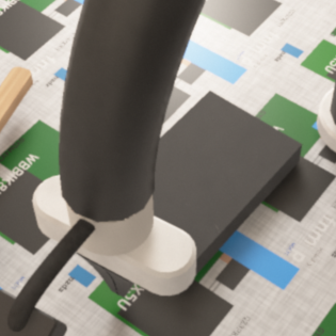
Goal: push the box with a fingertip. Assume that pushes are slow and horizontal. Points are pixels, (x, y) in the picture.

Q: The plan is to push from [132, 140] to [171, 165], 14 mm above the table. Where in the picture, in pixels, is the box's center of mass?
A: [198, 181]

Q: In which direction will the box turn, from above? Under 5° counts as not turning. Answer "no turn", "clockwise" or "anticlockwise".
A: no turn
